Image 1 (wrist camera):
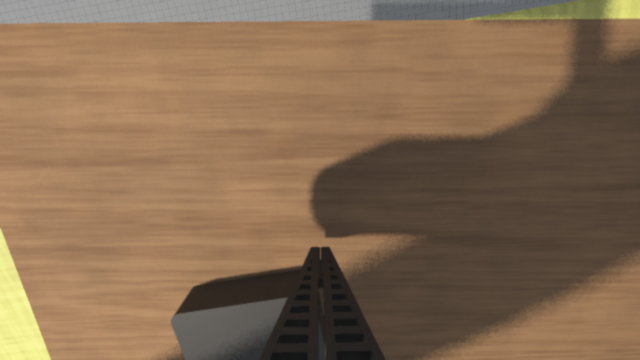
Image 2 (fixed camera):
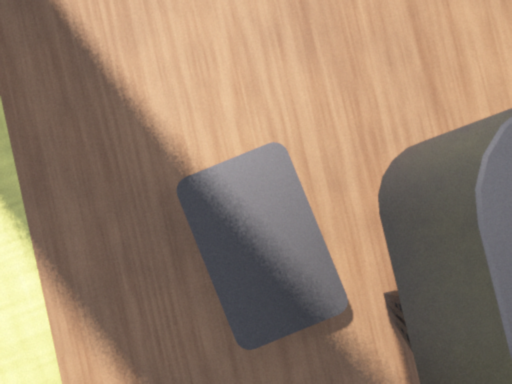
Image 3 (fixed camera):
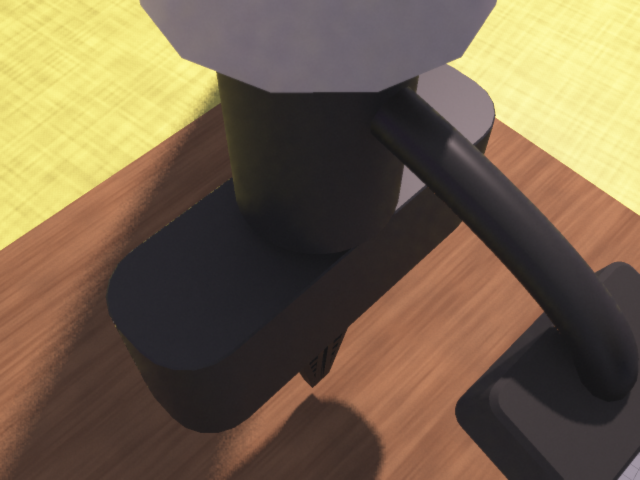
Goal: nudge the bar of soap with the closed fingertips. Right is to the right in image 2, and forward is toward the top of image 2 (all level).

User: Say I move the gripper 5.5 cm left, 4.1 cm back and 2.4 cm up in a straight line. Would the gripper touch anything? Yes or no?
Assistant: No
